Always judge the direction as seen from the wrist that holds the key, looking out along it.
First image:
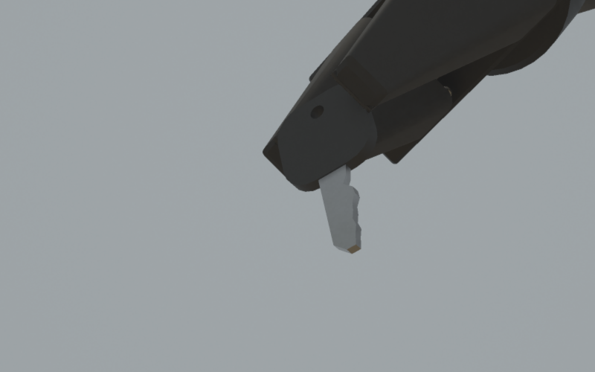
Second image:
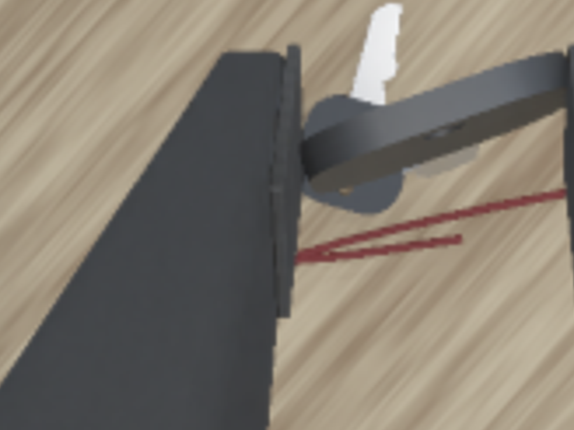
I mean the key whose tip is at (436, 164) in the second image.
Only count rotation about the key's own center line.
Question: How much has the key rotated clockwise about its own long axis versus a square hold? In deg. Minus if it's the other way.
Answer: -20
